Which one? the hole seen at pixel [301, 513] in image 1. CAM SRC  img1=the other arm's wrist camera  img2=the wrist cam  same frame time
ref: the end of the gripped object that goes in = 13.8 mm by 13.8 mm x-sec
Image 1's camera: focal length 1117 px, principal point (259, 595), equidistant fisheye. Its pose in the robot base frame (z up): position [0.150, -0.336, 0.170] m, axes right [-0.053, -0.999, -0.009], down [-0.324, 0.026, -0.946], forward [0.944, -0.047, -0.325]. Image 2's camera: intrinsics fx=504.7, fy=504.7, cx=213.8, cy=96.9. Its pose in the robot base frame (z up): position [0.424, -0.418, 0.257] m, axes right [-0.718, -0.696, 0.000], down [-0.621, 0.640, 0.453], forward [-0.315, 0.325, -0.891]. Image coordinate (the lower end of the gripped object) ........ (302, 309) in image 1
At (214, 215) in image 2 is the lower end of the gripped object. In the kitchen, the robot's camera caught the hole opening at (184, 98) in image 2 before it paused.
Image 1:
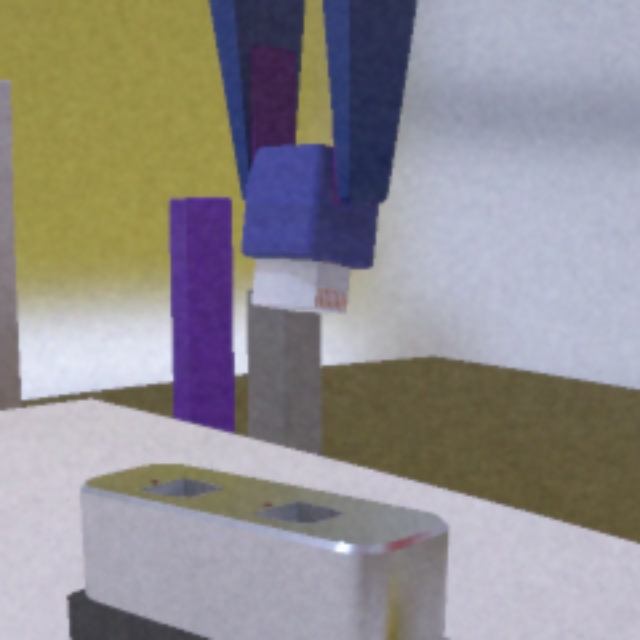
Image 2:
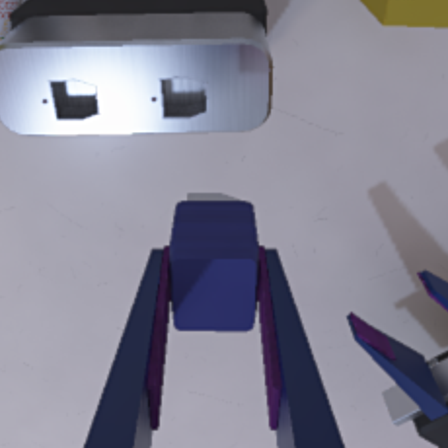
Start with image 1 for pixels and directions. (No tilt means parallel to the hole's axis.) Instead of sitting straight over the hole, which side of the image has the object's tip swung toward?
Left
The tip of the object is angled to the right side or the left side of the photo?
It is angled to the left side.
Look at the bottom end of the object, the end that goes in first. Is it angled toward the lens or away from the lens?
toward
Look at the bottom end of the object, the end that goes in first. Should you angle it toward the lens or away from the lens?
away
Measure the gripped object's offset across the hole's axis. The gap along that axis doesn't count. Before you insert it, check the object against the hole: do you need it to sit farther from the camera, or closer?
Farther
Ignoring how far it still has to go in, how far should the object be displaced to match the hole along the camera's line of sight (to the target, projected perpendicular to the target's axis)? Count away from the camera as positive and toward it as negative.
+15.1 mm
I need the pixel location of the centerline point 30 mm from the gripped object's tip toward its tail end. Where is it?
(317, 157)
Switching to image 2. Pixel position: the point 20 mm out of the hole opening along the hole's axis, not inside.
(180, 129)
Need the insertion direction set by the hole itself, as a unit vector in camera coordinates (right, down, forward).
[0.00, -0.45, 0.89]
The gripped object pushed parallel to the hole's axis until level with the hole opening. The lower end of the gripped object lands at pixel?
(214, 128)
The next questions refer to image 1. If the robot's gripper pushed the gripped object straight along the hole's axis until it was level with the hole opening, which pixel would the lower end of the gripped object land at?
(302, 532)
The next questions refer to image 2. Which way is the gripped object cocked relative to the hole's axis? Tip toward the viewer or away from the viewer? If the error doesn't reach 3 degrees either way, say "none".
away
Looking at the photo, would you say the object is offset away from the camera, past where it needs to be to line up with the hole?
Yes
